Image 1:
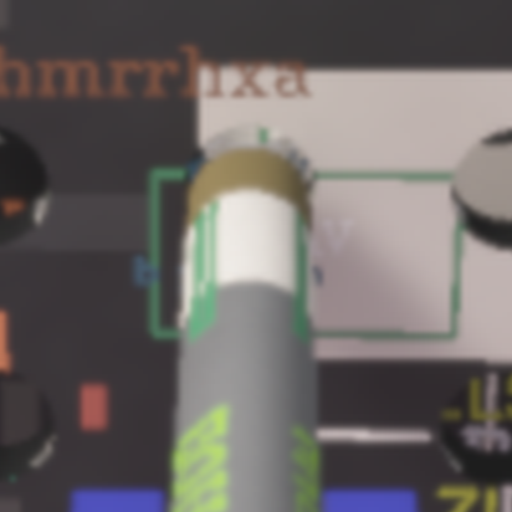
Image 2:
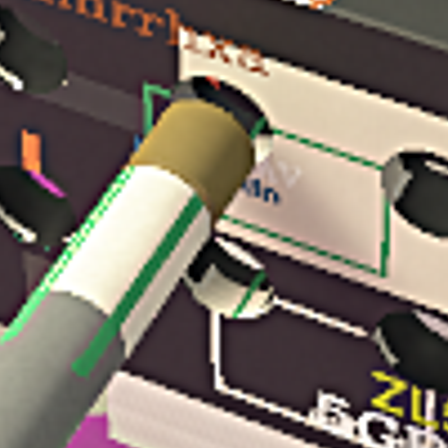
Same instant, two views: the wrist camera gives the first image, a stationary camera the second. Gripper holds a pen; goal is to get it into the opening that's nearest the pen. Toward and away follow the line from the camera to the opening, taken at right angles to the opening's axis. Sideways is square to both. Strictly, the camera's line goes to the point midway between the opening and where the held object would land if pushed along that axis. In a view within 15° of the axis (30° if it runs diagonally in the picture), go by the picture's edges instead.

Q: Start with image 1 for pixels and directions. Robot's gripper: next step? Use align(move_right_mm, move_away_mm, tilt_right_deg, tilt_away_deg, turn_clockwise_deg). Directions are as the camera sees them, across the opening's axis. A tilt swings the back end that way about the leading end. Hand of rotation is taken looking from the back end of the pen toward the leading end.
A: align(0.0, -0.3, 0, 0, 0)
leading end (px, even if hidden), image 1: (250, 199)
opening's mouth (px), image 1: (249, 188)
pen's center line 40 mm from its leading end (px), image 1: (247, 442)
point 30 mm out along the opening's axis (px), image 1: (248, 361)
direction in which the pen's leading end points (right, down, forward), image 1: [0.02, -0.50, 0.87]
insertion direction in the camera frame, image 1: [0.02, -0.50, 0.87]
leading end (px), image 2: (214, 133)
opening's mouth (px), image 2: (221, 121)
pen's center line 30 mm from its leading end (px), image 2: (43, 377)
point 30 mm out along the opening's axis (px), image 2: (52, 362)
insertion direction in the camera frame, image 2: [0.44, -0.58, 0.68]
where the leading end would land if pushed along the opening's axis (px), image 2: (221, 123)
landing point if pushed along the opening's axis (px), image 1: (250, 192)
